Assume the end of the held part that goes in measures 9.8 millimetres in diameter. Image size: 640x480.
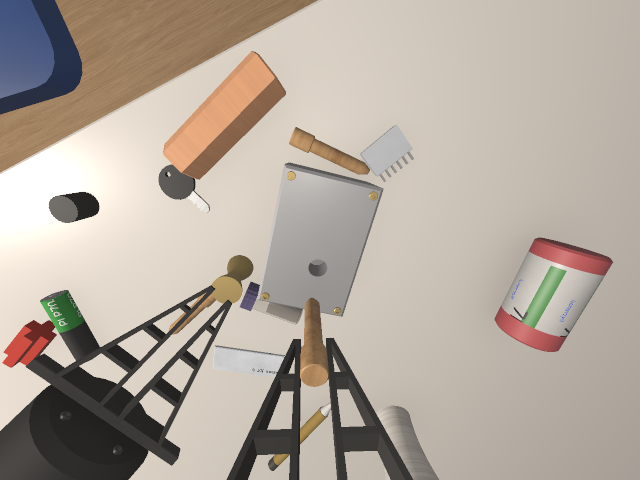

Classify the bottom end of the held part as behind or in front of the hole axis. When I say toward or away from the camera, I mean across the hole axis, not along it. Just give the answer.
behind

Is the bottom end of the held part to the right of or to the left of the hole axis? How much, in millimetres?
left, 5.3 mm

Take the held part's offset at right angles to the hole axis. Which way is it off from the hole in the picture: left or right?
Left

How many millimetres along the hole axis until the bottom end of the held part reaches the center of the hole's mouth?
6.1 mm

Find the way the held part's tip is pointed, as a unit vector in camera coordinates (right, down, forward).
[-0.01, -0.30, 0.95]

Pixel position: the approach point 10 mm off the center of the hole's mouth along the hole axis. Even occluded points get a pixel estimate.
[318, 274]

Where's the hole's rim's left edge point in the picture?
[308, 268]

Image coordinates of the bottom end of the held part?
[311, 300]

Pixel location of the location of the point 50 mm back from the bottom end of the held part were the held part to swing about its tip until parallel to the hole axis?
[313, 356]

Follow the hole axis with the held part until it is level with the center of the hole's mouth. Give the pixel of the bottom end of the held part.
[311, 295]

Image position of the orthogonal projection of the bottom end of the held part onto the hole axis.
[318, 272]

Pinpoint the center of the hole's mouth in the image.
[317, 268]
